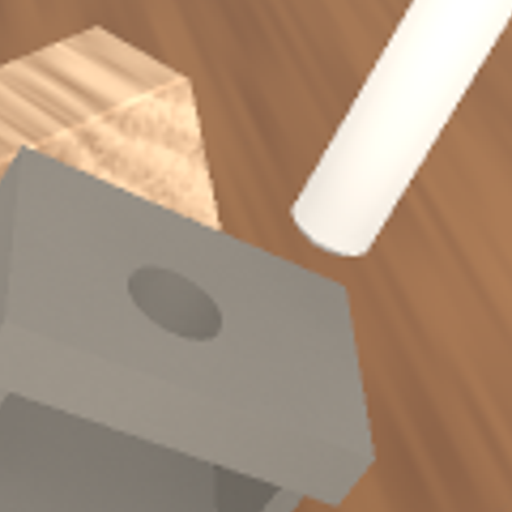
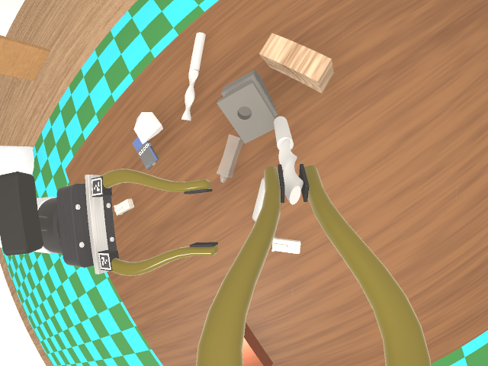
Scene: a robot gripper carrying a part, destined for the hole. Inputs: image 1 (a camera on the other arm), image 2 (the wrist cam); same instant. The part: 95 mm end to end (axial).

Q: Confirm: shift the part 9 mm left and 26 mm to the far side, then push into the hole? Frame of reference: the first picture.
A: Not yet. That move goes the wrong way. Swing the part's rear end 4.7° right, pivoting on its leading end. Shift the part 9 mm left and 26 mm to the near side. Then guide it straight in.
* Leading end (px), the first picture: [326, 234]
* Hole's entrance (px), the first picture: [175, 303]
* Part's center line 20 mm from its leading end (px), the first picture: [406, 100]
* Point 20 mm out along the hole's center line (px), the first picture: [273, 162]
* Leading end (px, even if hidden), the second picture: [280, 122]
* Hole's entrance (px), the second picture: [244, 113]
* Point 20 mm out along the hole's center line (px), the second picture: [242, 124]
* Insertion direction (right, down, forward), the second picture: [0.06, -0.61, 0.79]
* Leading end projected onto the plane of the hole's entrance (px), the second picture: [280, 120]
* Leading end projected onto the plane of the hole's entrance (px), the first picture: [311, 256]
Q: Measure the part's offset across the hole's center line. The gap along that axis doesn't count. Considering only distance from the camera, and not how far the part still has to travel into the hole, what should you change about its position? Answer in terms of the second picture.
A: Move it closer to the camera
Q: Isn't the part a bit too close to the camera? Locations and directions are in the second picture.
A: No
